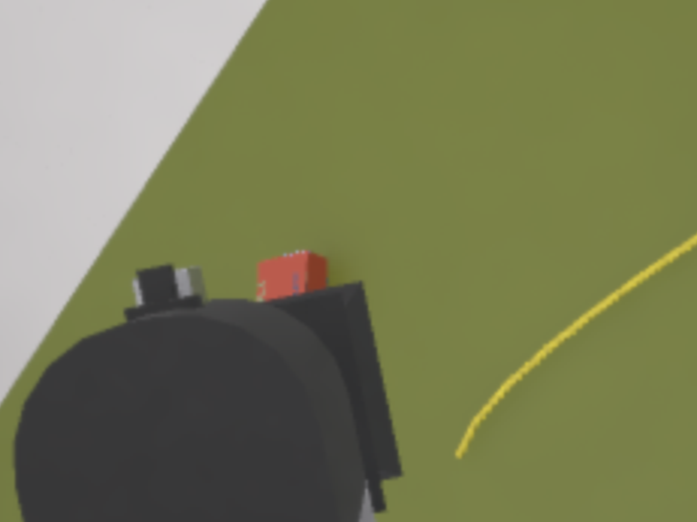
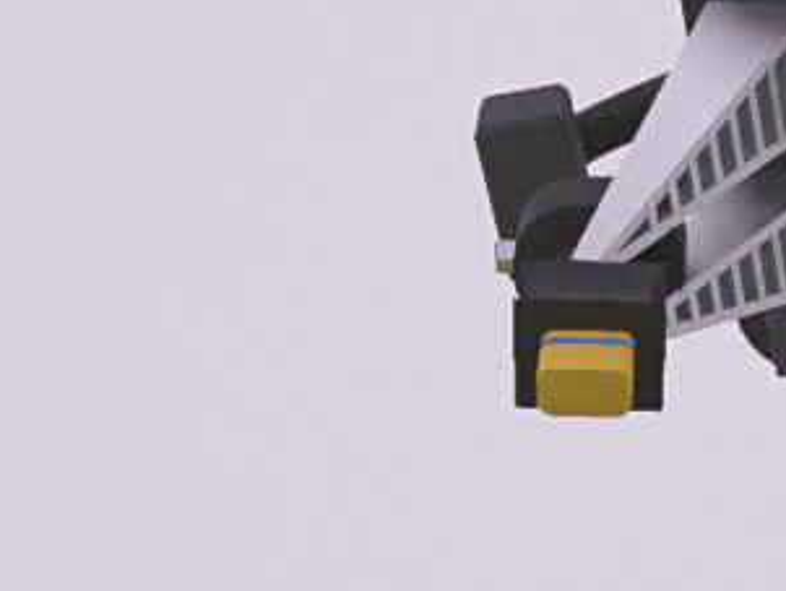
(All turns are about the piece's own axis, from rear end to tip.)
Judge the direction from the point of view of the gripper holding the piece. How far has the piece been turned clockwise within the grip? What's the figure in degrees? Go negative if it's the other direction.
-10
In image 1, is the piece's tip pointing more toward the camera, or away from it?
Away
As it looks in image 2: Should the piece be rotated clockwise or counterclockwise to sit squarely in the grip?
Counterclockwise
